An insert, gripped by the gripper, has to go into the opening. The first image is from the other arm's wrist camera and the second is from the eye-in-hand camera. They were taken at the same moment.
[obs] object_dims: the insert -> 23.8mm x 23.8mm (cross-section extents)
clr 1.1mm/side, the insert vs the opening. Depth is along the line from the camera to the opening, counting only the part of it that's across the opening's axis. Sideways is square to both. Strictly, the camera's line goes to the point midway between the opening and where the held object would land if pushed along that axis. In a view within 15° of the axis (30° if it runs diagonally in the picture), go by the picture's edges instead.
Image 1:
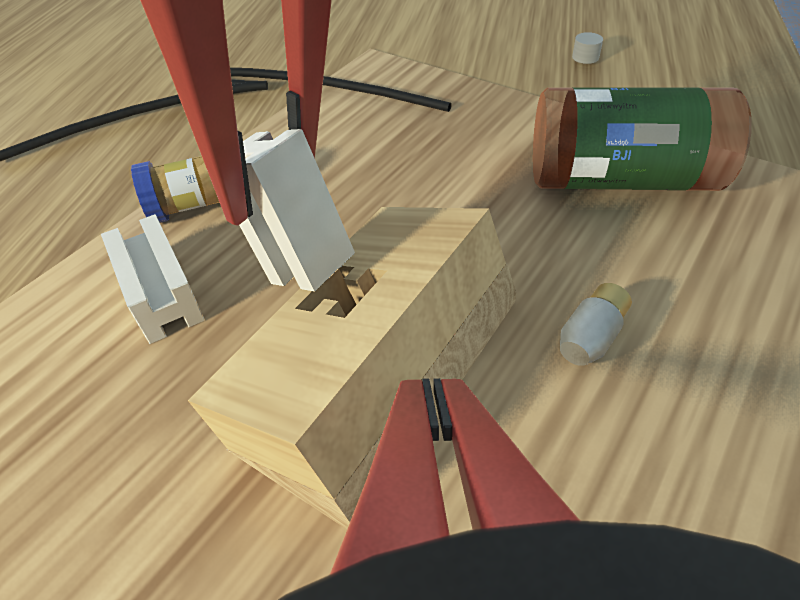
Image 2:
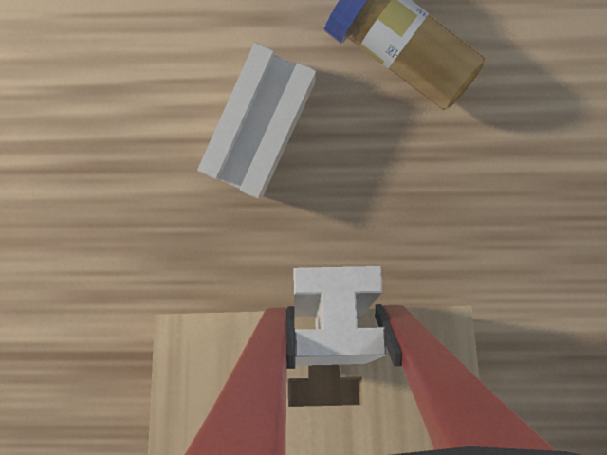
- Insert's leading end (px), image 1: (313, 269)
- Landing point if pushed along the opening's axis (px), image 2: (328, 331)
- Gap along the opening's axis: 0.7 cm
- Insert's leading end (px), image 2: (329, 329)
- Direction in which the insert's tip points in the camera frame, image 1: [0.31, 0.78, 0.55]
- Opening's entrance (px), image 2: (324, 367)
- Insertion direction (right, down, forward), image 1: [0.35, 0.76, 0.55]

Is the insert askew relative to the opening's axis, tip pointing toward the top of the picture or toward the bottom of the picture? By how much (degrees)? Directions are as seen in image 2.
Up, 1°
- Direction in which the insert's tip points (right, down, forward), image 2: [-0.01, 0.27, 0.96]
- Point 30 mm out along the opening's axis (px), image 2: (325, 361)
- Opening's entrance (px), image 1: (340, 289)
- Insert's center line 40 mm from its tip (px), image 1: (267, 173)
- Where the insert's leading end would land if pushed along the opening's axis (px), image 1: (321, 283)
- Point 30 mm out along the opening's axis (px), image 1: (305, 221)
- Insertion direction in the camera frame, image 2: [0.02, 0.29, 0.96]
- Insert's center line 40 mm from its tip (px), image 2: (336, 315)

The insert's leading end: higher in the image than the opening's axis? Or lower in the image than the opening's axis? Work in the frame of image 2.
Higher

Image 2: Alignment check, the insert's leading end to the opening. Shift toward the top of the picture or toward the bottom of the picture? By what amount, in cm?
Down, 1.2 cm

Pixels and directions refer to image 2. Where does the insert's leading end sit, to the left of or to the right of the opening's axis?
Right

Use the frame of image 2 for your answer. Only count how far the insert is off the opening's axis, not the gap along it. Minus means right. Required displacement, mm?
2 mm
